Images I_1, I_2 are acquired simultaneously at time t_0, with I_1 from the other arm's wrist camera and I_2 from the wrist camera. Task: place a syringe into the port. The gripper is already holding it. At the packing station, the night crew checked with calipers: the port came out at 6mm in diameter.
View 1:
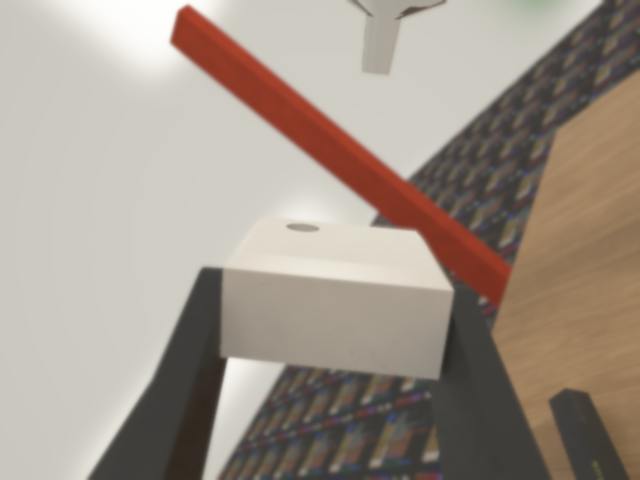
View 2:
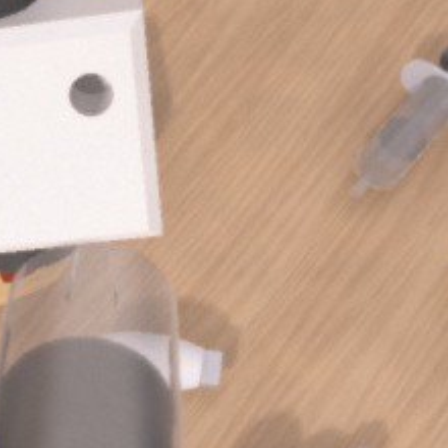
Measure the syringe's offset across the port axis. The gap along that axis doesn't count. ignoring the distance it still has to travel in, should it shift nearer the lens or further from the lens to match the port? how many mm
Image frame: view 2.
nearer the lens, 10 mm

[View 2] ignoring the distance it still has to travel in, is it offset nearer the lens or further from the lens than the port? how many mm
further from the lens, 10 mm

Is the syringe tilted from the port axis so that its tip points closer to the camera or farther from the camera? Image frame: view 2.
closer

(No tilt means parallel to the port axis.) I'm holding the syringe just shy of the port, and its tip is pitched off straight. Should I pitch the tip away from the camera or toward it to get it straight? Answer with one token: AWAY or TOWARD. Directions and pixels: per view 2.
AWAY

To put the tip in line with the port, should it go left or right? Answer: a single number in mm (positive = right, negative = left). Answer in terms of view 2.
0

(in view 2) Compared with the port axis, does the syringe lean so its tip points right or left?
right

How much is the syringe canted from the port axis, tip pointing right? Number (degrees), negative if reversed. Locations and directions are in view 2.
2

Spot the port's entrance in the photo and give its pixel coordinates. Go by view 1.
(303, 227)

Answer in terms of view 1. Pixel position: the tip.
(375, 73)

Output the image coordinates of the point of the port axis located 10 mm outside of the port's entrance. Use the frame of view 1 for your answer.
(307, 171)

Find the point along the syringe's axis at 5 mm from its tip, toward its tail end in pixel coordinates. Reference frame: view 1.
(379, 41)

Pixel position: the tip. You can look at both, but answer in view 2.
(94, 257)

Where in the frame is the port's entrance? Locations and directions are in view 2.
(91, 95)

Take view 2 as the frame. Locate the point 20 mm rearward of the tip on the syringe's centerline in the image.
(87, 360)

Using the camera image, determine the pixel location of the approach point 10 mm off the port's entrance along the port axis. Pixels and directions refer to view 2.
(91, 123)

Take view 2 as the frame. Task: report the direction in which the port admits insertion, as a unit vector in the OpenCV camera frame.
[0.04, -0.57, 0.82]

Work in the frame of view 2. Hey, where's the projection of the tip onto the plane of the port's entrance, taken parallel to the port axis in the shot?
(94, 162)

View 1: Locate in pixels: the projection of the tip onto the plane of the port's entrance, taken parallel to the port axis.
(356, 233)
